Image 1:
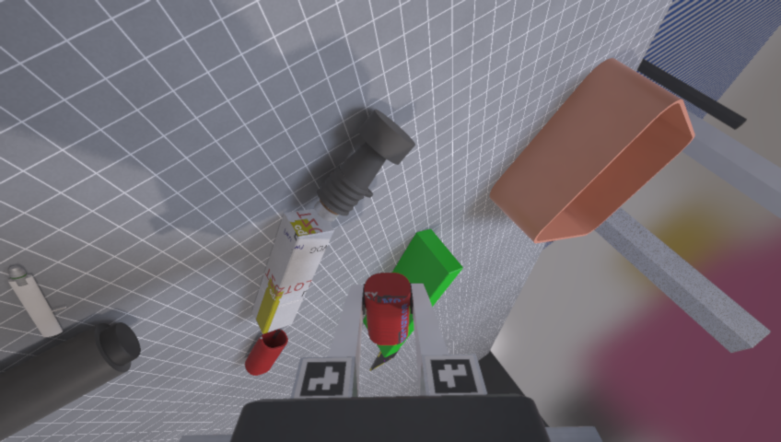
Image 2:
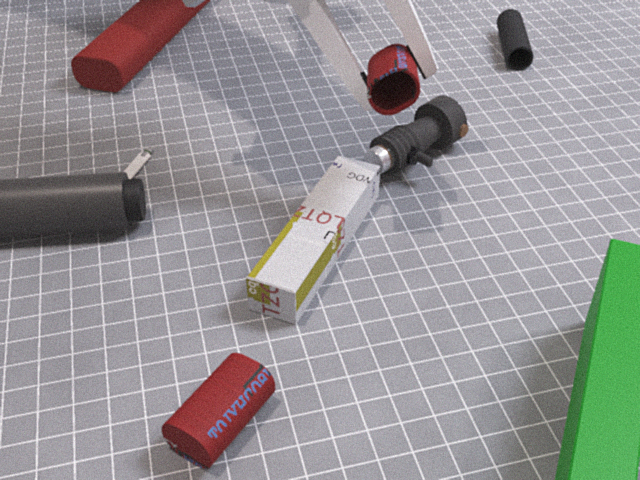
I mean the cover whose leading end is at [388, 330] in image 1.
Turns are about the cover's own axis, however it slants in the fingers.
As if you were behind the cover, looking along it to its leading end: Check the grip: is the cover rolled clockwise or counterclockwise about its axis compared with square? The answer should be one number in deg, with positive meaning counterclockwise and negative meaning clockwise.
0
